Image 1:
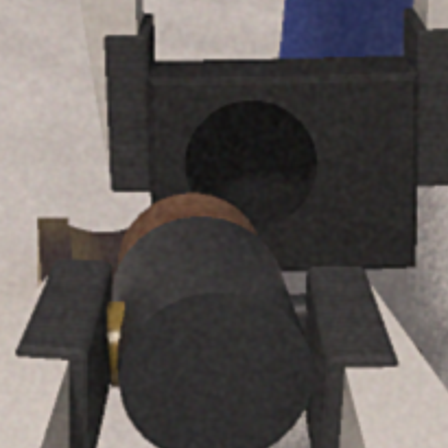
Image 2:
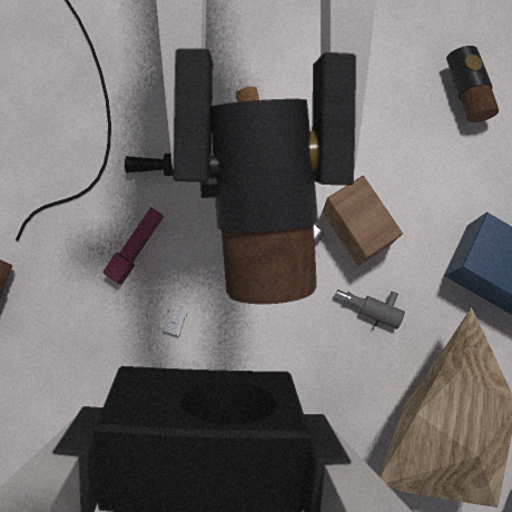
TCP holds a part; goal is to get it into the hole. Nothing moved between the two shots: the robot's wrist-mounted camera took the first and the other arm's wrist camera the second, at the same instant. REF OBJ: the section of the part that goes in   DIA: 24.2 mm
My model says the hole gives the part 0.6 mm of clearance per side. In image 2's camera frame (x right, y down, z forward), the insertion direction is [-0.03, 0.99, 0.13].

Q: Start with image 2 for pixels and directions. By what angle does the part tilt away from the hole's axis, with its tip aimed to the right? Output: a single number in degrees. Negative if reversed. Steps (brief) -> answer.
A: Tip at (271, 292)
30 mm back along its center line: (264, 179)
If it were straight, that would be at (277, 179)
The difference has a component of 13.0 px to the left
At about 3.87 px/mm, that's 13.0 / 3.87 = 3.4 mm
Its back end leans asin(3.4 / 30) = 7° that way, so its tip points to the right
Answer: +7

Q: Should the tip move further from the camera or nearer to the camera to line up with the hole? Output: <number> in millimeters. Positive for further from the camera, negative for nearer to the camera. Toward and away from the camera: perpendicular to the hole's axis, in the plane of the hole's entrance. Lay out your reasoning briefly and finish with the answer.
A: Image 2: tip at (271, 292), hole at (228, 401)
Image 1: tip at (190, 259), hole at (251, 164)
Let g be the gap along the axis, d the offset away from image 2's camera, and s the offset to the right in image 2
s ≈ 9.8 mm
In image 2 it looks 29.4 mm out along the axis: 0.9 g + 0.44 d - 0.02 s = 29.4
In image 1 it looks 15.8 mm out along the axis: 0.23 g + 0.97 d - 0.11 s = 15.8
Solving: g = 27.6 mm, d = 10.9 mm
Answer: -10.9
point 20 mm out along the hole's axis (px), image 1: (252, 191)
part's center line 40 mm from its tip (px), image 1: (210, 352)
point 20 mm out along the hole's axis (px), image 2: (231, 330)
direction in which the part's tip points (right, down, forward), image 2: [0.08, 0.99, 0.12]
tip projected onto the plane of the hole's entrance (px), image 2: (265, 386)
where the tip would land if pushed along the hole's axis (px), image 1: (196, 215)
